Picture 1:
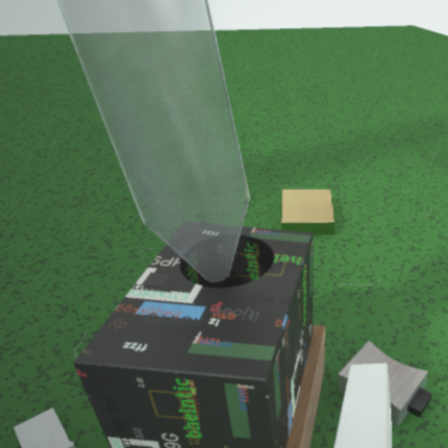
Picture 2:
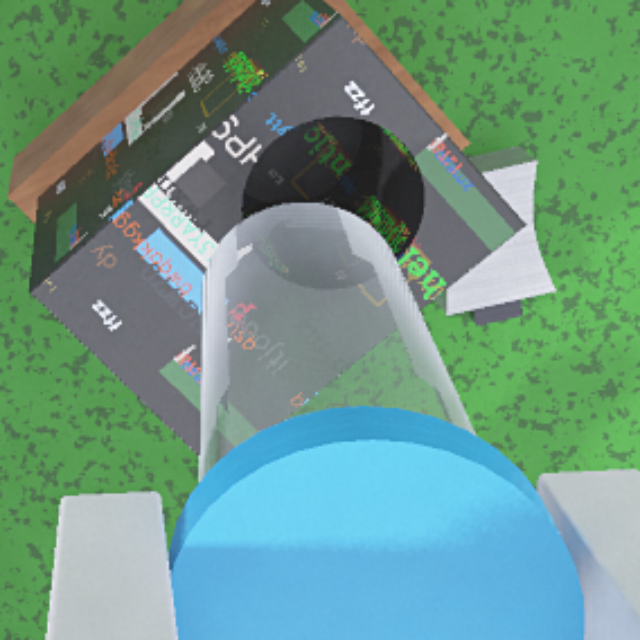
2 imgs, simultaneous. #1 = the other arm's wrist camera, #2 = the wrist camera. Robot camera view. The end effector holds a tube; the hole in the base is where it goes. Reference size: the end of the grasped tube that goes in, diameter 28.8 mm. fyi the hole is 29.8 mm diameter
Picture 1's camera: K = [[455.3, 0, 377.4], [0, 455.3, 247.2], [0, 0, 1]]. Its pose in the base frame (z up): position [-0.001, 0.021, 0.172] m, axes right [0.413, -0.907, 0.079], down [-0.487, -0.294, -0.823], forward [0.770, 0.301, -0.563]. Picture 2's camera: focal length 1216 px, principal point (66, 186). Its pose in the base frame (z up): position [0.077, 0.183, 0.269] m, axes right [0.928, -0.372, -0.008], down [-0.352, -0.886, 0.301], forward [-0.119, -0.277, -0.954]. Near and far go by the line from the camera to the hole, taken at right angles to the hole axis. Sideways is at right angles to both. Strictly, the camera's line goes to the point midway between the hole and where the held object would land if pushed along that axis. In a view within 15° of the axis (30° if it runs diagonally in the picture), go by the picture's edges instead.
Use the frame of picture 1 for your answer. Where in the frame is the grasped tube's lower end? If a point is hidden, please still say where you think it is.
(217, 274)
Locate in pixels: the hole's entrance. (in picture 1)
(228, 259)
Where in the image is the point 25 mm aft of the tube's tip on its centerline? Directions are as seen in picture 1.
(197, 206)
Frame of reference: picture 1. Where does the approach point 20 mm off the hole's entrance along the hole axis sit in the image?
(221, 206)
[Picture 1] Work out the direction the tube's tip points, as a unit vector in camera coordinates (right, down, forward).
[0.01, 0.80, 0.61]
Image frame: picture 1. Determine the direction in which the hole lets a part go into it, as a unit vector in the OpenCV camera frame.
[-0.08, 0.82, 0.56]
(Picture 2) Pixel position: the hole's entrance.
(333, 205)
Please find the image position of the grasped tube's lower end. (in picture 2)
(289, 241)
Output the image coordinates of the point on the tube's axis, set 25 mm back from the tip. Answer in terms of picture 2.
(301, 295)
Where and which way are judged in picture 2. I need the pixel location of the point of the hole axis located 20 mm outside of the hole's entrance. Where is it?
(360, 247)
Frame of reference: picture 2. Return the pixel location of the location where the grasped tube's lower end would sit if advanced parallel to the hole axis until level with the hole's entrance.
(289, 239)
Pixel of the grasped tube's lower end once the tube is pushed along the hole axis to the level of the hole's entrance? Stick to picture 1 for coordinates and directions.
(217, 276)
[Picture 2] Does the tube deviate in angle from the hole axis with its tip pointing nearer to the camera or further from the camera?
further
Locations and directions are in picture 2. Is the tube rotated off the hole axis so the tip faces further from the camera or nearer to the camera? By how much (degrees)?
further, 4 deg
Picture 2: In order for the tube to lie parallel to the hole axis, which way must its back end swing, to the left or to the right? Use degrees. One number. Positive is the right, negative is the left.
4
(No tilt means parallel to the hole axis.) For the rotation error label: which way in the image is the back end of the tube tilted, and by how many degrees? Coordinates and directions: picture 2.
Left, 4°
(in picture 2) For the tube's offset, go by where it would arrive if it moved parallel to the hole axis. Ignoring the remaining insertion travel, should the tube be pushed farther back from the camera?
No.
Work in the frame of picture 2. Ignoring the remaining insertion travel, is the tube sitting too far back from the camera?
Yes.
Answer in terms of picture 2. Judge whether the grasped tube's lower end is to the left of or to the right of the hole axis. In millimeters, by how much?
left, 9.0 mm
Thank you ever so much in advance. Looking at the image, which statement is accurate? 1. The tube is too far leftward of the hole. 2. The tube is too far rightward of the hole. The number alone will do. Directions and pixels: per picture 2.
1
